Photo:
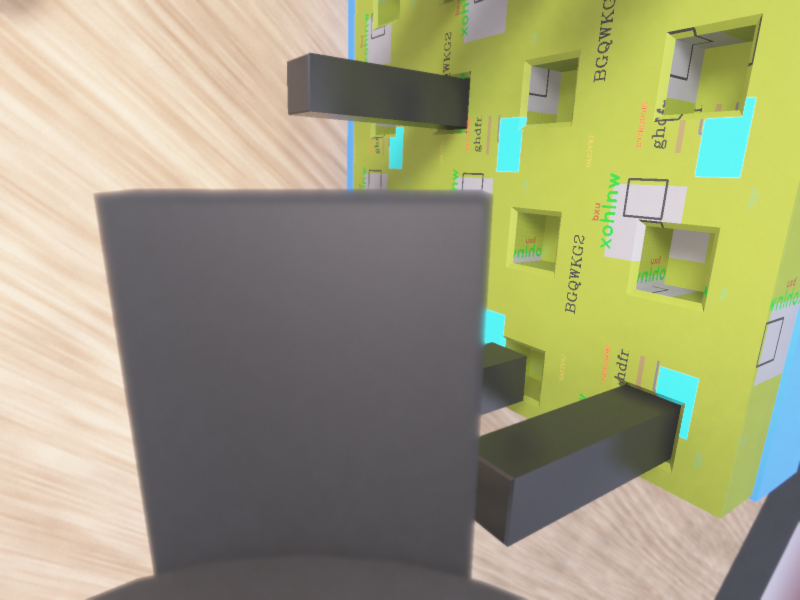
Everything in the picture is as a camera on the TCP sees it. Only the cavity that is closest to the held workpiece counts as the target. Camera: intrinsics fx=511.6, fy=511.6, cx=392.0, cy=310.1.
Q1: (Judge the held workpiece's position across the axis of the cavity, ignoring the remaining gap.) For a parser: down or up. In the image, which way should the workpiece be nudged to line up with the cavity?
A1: down
